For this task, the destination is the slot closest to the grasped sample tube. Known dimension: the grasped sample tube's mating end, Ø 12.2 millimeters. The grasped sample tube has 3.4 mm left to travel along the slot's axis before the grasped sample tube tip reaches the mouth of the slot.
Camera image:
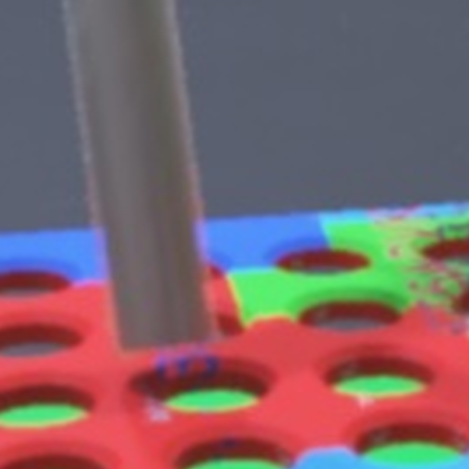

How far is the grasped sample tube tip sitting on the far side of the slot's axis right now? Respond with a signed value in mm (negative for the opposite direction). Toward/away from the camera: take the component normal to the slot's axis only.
1
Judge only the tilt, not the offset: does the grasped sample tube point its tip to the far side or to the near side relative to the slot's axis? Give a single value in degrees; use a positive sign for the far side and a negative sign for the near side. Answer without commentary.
-21.2
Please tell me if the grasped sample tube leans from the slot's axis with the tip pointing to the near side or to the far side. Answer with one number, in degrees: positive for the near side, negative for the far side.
21.2
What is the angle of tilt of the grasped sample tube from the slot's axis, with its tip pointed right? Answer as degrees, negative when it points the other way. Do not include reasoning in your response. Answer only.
4.9
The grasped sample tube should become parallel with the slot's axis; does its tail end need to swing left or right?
Right
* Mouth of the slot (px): (210, 382)
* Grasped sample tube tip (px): (166, 353)
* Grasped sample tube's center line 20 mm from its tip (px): (142, 176)
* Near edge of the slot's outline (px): (212, 405)
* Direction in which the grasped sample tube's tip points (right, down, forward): [0.13, 0.99, 0.05]
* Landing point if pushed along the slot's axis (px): (167, 381)
